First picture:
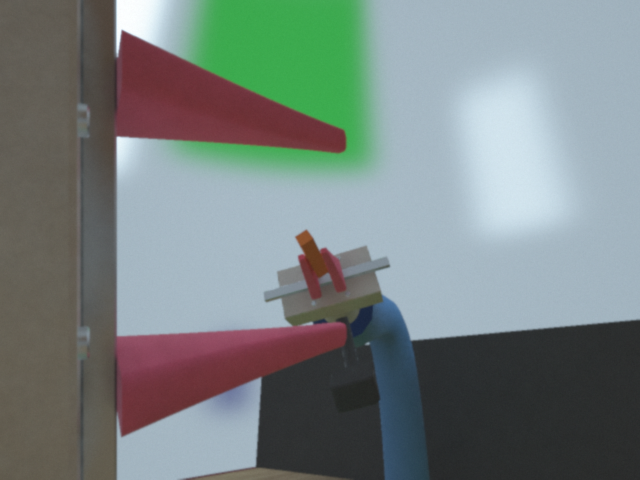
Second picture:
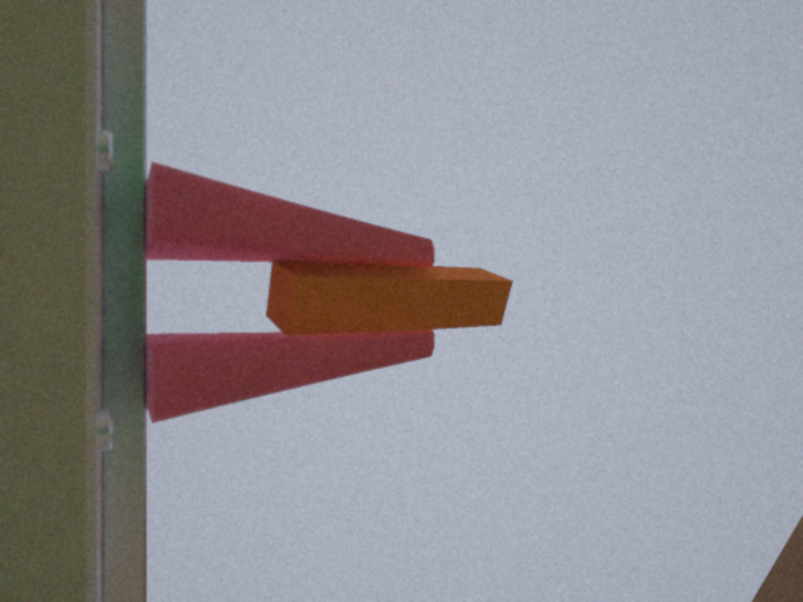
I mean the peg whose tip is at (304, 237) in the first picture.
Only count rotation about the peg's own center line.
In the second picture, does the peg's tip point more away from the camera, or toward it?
away
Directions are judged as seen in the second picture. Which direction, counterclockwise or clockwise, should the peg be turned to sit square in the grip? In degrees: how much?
counterclockwise, 20°
